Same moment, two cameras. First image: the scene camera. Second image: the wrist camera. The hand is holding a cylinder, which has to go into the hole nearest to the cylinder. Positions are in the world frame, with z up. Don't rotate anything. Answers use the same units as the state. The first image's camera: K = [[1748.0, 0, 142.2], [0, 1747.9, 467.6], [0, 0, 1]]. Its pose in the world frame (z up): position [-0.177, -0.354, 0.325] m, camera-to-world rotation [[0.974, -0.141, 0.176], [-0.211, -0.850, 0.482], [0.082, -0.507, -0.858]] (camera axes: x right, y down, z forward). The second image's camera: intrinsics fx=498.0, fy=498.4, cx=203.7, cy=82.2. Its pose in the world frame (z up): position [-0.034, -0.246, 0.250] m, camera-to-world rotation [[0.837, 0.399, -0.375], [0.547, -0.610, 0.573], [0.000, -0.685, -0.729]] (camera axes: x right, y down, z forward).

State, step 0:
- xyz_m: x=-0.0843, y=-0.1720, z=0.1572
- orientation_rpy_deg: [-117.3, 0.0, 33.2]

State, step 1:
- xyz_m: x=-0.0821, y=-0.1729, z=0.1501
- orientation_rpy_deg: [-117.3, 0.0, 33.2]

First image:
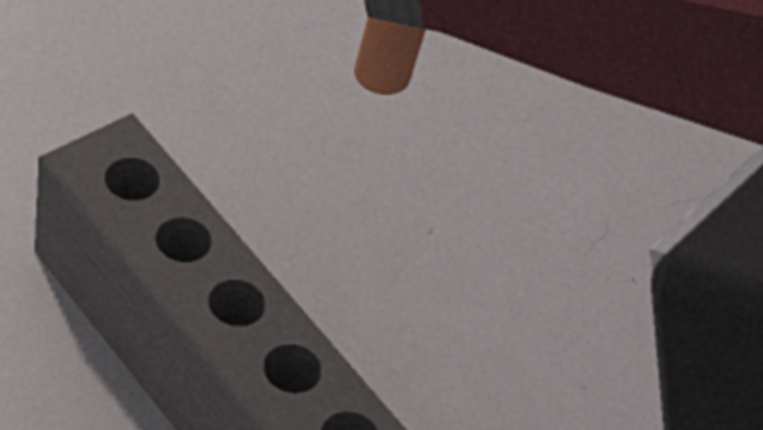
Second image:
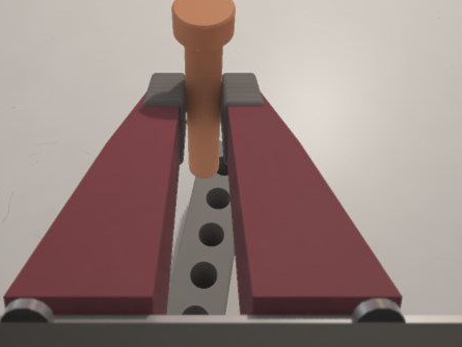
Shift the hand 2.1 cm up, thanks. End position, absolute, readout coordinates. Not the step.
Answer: x=-0.0821, y=-0.1729, z=0.1711
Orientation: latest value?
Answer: [-117.3, 0.0, 33.2]
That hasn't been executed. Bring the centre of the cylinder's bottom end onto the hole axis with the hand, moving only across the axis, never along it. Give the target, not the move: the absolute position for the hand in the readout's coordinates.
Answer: x=-0.0828, y=-0.1718, z=0.1501
